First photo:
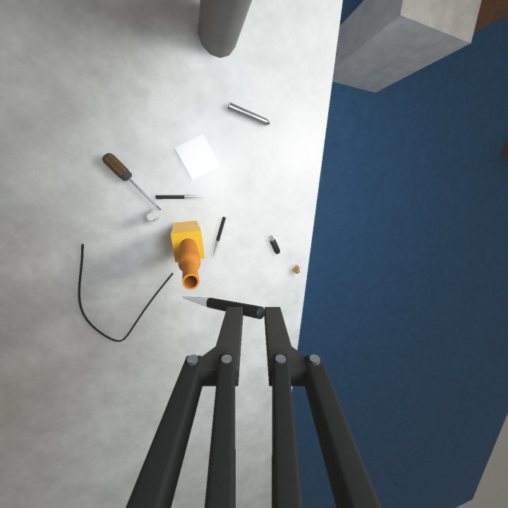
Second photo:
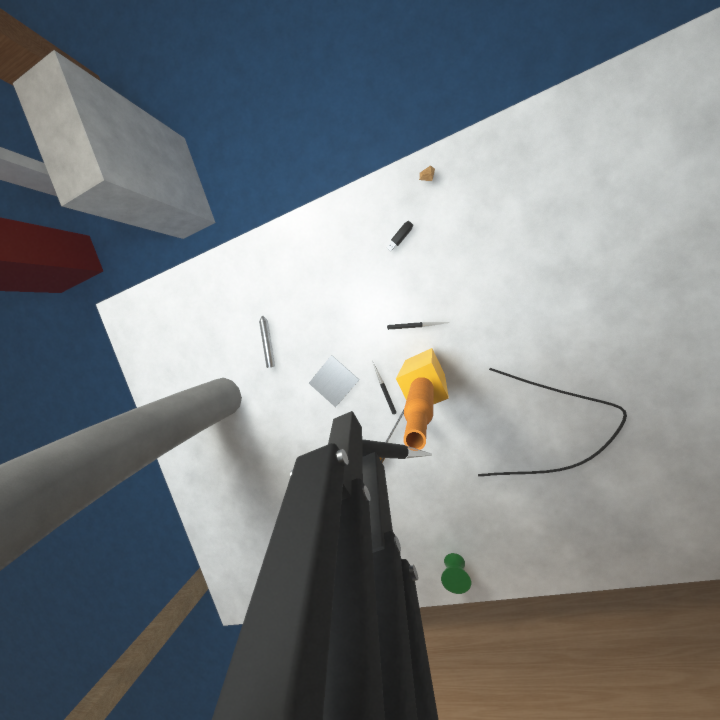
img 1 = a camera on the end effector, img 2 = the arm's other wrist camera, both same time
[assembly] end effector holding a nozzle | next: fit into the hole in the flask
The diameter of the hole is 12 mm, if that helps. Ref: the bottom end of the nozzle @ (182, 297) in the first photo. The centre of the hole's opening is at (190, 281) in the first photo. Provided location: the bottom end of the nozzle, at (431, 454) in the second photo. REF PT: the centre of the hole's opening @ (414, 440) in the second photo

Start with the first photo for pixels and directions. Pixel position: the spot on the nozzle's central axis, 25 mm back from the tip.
(199, 300)
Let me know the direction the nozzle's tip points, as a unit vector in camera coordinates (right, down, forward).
[-0.74, 0.04, 0.68]
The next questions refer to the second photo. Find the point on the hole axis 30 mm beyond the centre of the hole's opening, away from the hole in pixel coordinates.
(411, 460)
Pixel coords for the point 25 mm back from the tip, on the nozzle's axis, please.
(413, 452)
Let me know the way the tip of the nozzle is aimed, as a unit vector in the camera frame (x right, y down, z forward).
[0.57, 0.28, 0.77]
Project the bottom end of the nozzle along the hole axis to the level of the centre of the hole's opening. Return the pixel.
(431, 446)
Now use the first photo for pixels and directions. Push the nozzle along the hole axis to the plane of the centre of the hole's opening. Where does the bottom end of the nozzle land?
(183, 291)
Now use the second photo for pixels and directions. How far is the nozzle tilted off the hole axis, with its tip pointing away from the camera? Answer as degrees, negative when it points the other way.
24
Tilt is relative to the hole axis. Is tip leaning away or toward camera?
away
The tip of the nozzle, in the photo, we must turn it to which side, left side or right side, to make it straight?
left
